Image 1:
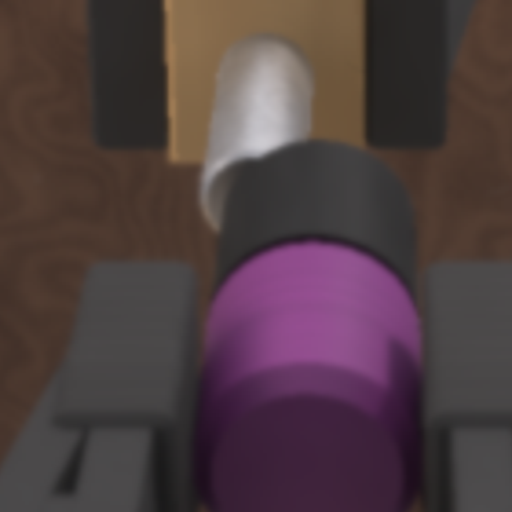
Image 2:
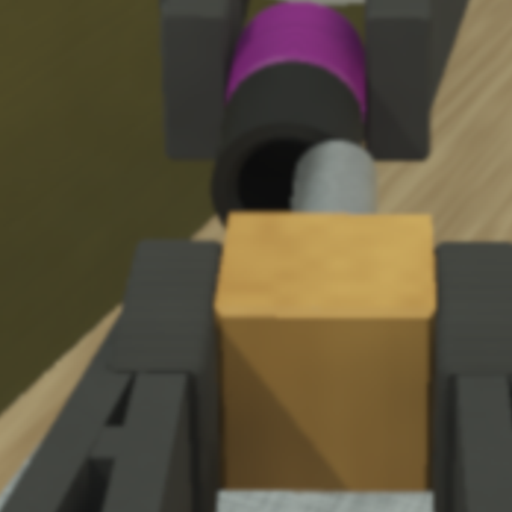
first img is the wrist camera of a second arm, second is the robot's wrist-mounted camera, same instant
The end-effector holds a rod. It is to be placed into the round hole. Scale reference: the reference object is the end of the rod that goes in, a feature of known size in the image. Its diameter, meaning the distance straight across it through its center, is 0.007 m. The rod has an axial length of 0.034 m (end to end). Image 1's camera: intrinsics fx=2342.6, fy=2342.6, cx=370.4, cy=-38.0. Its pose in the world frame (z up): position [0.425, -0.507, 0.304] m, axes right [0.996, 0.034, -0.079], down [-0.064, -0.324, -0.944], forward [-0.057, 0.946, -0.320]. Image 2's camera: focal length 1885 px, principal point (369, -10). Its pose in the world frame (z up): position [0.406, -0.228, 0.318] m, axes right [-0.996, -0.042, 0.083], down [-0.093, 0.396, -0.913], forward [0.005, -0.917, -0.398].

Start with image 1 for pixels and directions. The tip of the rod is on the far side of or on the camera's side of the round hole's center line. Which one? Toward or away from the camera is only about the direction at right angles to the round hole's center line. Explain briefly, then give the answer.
Image 1: tip at (253, 199), round hole at (318, 227)
Image 2: tip at (336, 177), round hole at (286, 191)
Let g be the gap along the axis, d the offset away from image 1's camera, and s the offset to the right in image 1
s ≈ -4.4 mm
In image 1 it looks 1.6 mm out along the axis: 0.47 g - 0.88 d - 0.03 s = 1.6
In image 2 it looks -1.6 mm out along the axis: 0.46 g + 0.87 d + 0.16 s = -1.6
Solving: g = 0.6 mm, d = -1.3 mm
Final answer: camera's side
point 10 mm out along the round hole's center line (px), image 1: (321, 160)
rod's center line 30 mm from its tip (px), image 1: (270, 23)
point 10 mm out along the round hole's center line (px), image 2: (280, 249)
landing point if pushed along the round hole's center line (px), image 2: (337, 173)
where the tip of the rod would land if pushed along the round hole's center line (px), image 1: (253, 204)
